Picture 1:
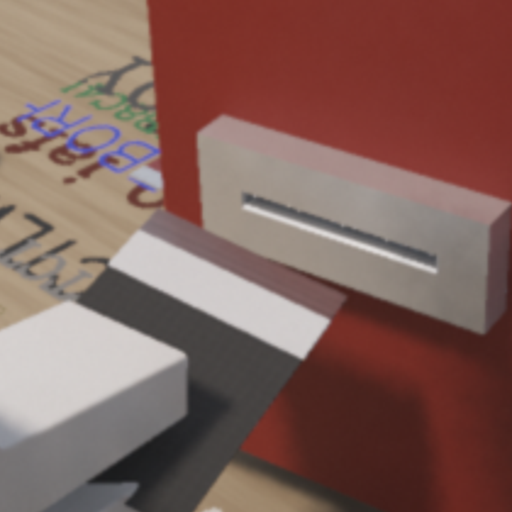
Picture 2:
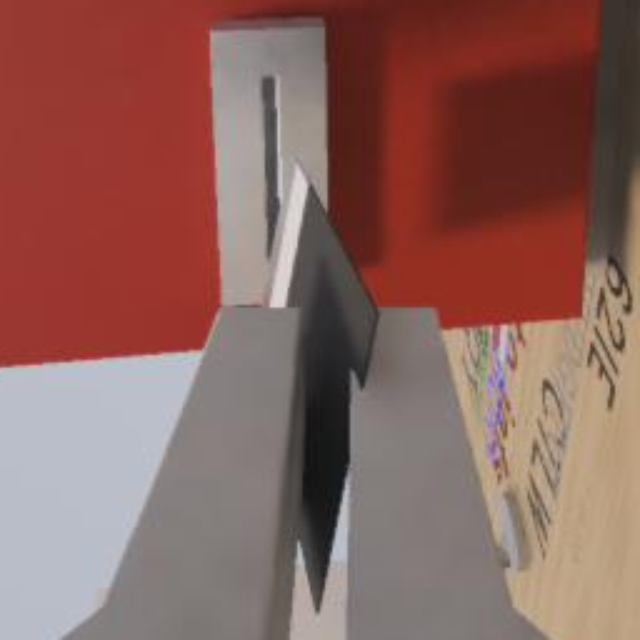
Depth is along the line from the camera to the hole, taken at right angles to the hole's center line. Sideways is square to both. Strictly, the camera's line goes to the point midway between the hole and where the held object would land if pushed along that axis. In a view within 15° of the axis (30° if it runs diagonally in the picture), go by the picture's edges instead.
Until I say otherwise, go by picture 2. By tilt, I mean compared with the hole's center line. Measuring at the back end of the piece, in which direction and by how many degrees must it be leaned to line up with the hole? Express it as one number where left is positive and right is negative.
+9°
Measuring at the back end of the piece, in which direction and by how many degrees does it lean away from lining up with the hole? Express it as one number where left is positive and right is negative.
-9°
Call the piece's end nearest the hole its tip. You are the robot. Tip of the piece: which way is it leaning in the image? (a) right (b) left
b
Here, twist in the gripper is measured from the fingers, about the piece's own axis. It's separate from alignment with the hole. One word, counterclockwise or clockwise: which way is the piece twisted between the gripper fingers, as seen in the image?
clockwise
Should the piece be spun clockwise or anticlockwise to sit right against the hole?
anticlockwise
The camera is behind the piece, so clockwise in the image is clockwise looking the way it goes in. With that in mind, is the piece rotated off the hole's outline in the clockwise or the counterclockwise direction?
It's rotated off in the clockwise direction.
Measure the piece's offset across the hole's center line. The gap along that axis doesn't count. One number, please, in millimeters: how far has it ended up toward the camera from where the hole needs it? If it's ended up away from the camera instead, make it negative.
-5.7 mm
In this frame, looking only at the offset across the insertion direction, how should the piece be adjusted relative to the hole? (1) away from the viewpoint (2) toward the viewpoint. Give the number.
2
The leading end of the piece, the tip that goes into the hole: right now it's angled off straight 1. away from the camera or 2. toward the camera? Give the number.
1
